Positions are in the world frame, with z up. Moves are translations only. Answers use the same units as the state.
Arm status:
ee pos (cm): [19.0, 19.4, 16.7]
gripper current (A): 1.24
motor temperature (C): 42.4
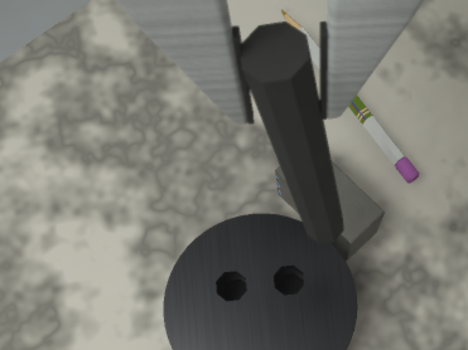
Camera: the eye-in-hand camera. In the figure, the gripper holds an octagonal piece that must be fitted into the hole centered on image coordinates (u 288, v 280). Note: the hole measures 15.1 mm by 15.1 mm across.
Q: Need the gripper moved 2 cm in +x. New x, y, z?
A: [21.0, 19.4, 16.7]
